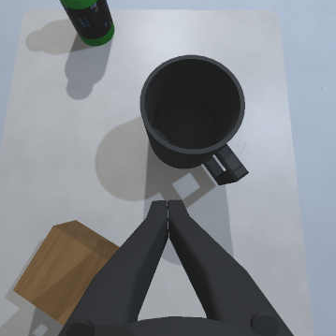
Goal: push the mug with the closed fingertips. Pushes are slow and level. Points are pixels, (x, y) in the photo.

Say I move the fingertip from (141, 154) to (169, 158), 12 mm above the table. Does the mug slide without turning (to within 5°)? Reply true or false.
false
